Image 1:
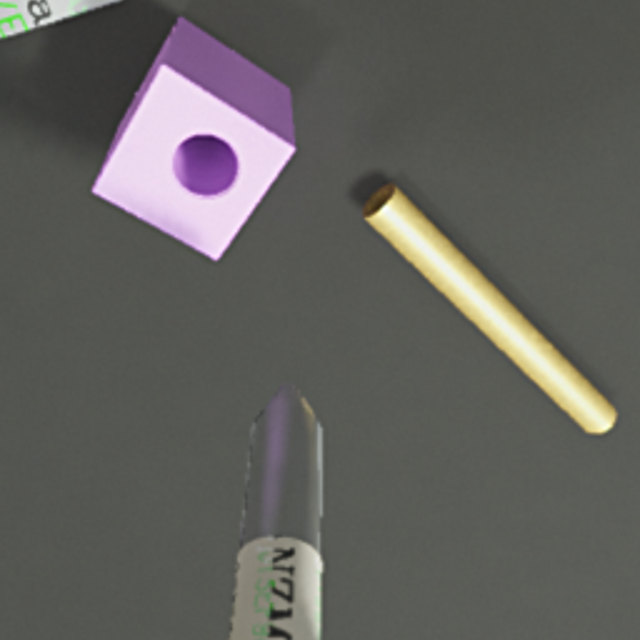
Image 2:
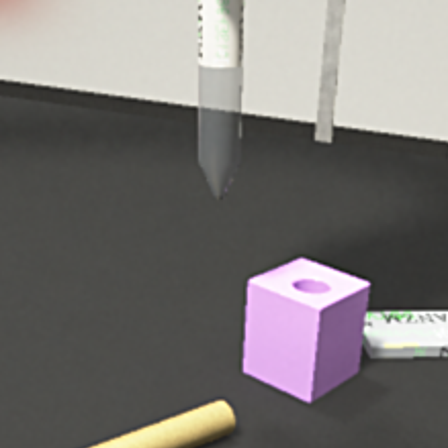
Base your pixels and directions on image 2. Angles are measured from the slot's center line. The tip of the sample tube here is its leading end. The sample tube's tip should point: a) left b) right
a
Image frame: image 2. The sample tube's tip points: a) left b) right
b
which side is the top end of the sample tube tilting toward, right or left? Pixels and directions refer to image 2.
left
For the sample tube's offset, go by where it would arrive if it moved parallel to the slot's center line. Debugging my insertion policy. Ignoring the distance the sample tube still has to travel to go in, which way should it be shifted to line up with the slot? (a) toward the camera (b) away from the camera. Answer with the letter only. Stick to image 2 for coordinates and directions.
b
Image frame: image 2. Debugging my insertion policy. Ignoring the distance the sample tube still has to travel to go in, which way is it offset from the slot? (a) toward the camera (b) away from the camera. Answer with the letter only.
a
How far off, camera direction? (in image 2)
16 mm too close to the camera.
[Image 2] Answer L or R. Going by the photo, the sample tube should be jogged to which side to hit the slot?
R
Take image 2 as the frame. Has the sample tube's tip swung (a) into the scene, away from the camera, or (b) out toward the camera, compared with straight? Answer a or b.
b
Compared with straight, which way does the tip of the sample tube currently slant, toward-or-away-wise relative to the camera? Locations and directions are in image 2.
Toward the camera
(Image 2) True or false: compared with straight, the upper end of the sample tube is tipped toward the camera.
False
